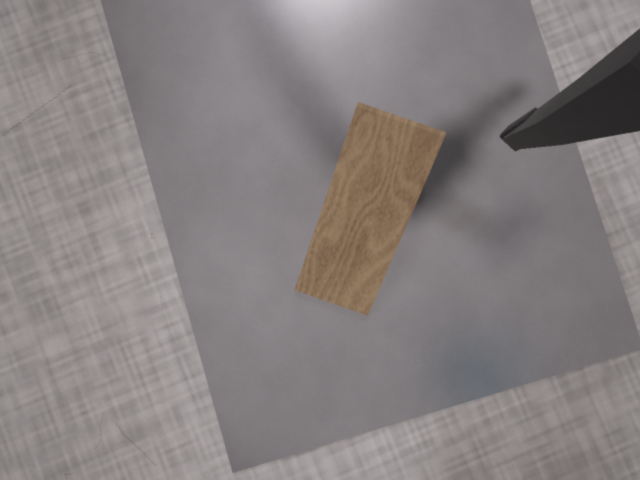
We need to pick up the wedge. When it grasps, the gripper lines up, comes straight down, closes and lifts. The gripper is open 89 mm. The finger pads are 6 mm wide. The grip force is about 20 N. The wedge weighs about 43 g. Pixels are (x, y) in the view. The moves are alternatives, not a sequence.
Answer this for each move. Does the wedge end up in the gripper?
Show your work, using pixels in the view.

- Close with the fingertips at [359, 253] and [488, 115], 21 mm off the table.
Way in: clear.
The fingers overlap it by 9 mm from their tips.
They meet a corner or a slope.
That's too steep for friction to hold.
Answer: No

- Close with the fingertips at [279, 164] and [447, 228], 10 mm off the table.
Way in: clear.
The fingers overlap it by 16 mm from their tips.
Width at the pads: 39 mm
Once gripped, the pads press on it head-on.
Weight: about 43 g
Center of mass: [369, 195], 1 mm horizontally from the middle of where it's gripped
The pads can hold that.
Answer: Yes

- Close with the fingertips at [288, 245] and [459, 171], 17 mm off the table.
Way in: clear.
The fingers overlap it by 13 mm from their tips.
They meet a corner or a slope.
That's too steep for friction to hold.
Answer: No

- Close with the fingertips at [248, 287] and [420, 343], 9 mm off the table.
Way in: clear.
Between the pads: nothing. They close 16 mm to the side of it.
Answer: No

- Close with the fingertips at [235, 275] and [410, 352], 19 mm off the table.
Way in: clear.
Between the pads: nothing. They close 17 mm short of it.
Answer: No
